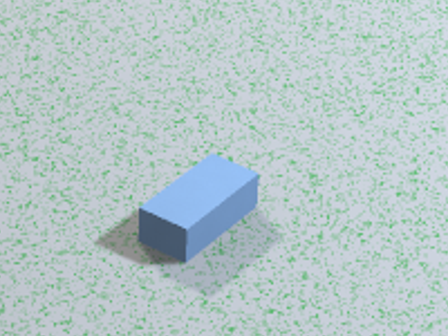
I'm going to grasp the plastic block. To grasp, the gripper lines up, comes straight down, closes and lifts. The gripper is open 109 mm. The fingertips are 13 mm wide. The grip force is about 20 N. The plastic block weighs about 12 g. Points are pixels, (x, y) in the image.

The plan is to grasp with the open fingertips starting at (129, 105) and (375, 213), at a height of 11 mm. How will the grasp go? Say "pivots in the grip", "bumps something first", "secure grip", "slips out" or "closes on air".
closes on air
